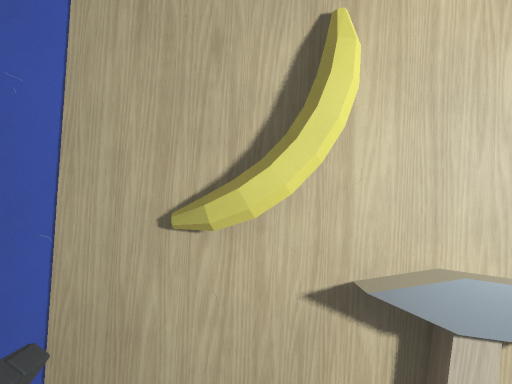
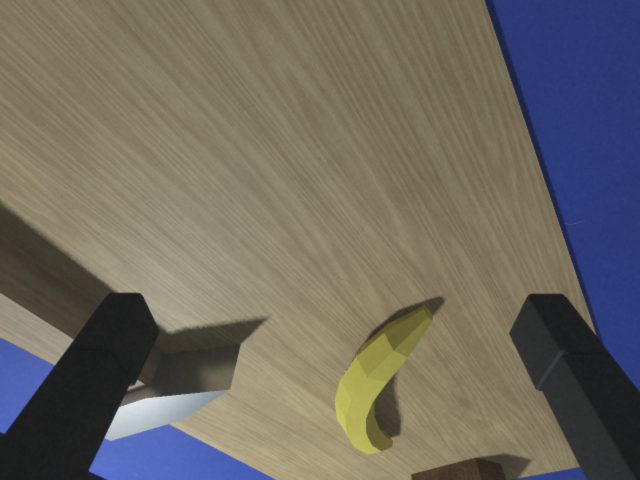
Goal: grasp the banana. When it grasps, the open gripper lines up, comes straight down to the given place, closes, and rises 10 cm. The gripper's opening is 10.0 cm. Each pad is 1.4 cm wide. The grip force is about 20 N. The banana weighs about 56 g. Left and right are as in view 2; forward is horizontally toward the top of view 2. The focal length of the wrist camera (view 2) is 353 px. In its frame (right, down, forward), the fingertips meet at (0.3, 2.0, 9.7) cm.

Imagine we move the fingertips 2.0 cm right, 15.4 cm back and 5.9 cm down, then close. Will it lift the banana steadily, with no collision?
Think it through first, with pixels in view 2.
Open fingertips: (282, 396) and (431, 398)
Their height above the table: 0.8 cm
Way in: clear.
The fingers overlap it by 1.5 cm from their tips.
Width at the pads: 2.6 cm
Once gripped, the pads press on it head-on.
Weight: about 56 g
Center of mass: (366, 399), 0.8 cm horizontally from the middle of where it's gripped
The pads can hold that.
Answer: Yes

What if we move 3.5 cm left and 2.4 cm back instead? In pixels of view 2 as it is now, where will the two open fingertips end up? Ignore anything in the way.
(66, 359) and (377, 362)
